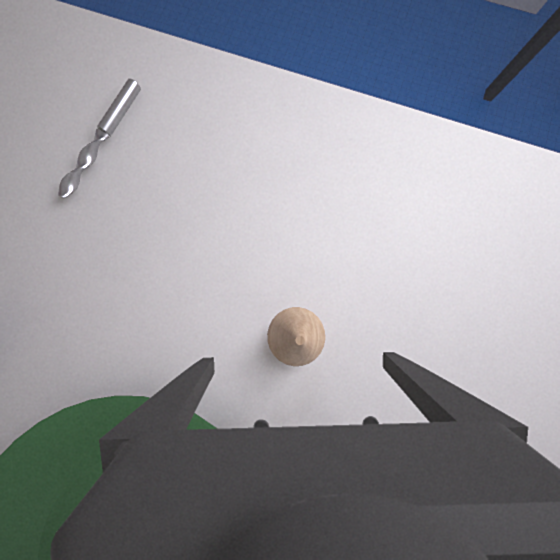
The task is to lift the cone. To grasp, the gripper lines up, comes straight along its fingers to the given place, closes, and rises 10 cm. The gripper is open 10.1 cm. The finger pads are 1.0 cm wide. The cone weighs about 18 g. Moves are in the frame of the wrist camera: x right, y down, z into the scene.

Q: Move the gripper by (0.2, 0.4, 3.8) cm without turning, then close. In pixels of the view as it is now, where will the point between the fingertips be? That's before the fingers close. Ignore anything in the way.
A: (297, 352)

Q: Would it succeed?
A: No.

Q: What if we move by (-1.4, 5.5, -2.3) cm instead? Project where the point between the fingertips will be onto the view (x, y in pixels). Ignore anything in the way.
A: (274, 484)

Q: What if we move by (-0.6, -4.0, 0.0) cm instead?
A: (288, 295)

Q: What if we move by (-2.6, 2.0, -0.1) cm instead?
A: (254, 396)

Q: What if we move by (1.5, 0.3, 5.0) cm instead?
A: (313, 346)
